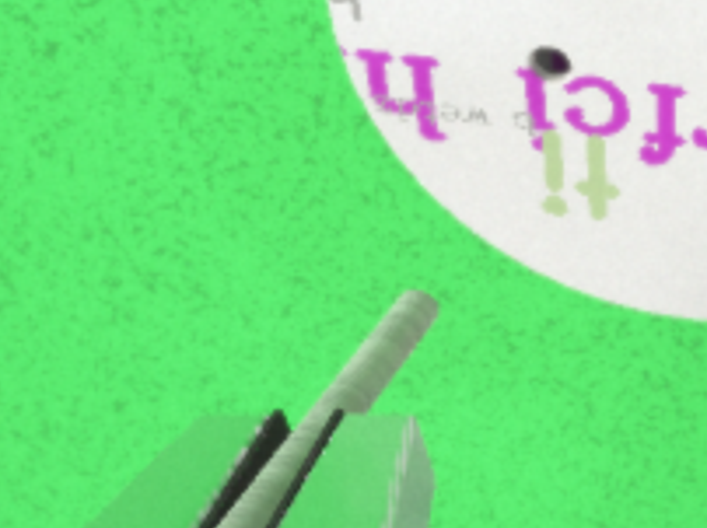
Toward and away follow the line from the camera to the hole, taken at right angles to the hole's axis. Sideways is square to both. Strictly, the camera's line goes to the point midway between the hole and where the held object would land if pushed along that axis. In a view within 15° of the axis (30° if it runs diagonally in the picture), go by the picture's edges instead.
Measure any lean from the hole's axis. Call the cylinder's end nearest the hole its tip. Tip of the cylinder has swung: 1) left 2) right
2

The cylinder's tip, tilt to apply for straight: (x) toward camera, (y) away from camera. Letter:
x
